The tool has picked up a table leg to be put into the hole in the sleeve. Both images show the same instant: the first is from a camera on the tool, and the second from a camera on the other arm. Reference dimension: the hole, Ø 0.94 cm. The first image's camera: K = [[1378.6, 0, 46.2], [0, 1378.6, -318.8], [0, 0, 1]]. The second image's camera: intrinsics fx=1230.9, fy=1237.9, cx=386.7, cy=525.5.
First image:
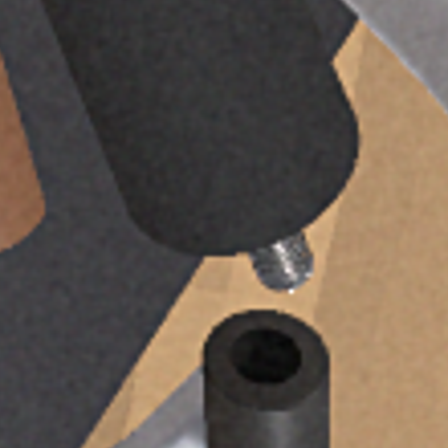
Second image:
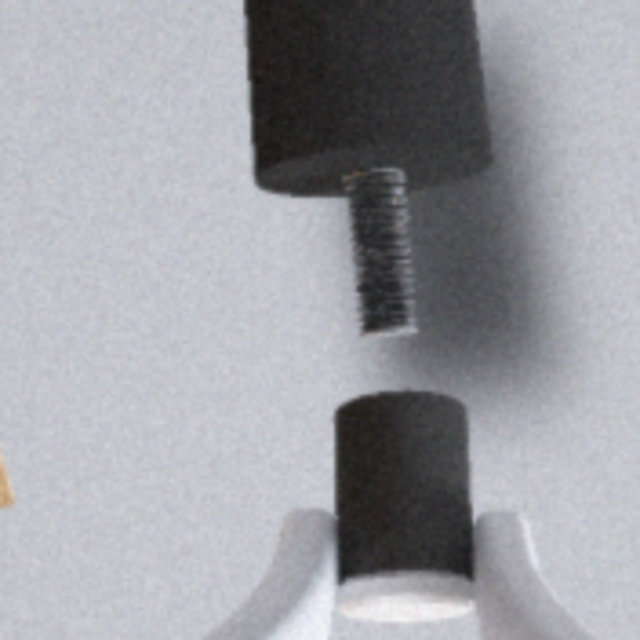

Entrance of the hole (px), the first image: (265, 355)
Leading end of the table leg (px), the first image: (285, 268)
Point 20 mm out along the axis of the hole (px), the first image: (263, 234)
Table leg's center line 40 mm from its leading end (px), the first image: (188, 37)
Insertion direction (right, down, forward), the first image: [0.07, 0.94, 0.35]
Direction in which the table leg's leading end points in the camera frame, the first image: [0.36, 0.85, 0.38]
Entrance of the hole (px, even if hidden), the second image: (400, 411)
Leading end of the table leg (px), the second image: (388, 334)
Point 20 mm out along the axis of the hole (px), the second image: (395, 261)
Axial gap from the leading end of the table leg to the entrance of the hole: 11.7 mm
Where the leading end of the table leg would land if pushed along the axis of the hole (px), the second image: (390, 421)
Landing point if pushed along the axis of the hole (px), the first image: (287, 337)
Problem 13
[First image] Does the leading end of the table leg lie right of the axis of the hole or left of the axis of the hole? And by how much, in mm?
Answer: Right, 2.8 mm
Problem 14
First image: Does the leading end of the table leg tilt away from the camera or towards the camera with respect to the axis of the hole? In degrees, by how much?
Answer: Away, 6°
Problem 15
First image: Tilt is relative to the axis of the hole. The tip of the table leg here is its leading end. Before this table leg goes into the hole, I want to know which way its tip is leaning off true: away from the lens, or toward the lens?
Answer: Away from the lens
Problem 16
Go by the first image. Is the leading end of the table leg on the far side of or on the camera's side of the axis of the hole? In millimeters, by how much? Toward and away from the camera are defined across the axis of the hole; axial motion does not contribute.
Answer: Far side, 3.3 mm
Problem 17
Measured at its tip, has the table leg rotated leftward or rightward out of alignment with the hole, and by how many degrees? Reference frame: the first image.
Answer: Rightward, 16°
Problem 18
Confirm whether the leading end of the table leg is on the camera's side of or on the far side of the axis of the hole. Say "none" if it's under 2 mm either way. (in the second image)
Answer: Far side
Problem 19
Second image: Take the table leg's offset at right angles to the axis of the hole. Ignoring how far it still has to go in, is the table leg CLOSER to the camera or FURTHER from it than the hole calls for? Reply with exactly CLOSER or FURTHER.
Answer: FURTHER
